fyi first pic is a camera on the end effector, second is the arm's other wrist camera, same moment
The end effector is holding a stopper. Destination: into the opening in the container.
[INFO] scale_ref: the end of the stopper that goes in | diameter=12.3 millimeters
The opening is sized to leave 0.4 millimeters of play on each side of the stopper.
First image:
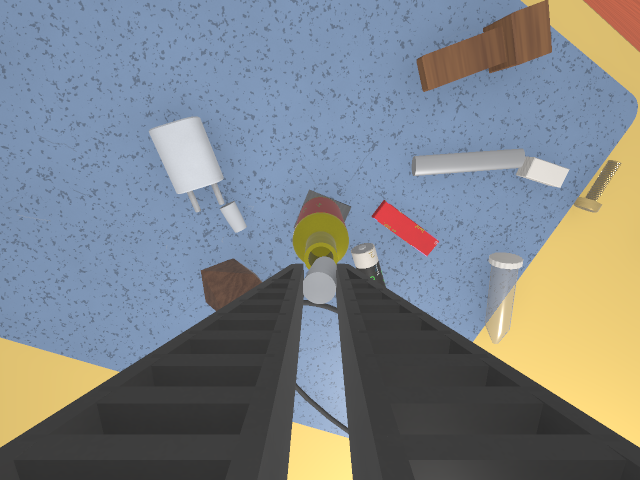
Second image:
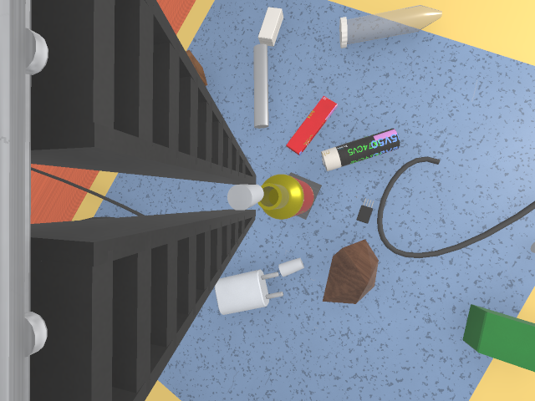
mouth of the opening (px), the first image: (320, 258)
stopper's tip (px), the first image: (324, 267)
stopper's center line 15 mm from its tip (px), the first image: (321, 280)
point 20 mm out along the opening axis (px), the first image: (321, 273)
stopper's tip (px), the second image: (254, 193)
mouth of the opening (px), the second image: (268, 196)
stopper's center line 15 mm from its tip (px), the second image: (245, 196)
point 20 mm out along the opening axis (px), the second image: (259, 196)
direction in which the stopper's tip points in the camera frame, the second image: [0.28, -0.12, 0.95]
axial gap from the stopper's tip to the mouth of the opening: 20.2 mm
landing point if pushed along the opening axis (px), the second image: (264, 193)
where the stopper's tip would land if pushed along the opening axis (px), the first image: (324, 253)

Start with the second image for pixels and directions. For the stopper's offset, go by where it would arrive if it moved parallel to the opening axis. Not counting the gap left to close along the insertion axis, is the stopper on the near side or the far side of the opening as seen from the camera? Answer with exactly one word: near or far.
far

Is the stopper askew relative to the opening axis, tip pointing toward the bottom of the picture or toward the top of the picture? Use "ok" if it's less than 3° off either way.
up

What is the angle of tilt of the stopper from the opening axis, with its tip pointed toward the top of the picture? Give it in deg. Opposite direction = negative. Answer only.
+7

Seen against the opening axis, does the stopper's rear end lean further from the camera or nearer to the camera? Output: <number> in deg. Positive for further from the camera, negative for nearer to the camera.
0
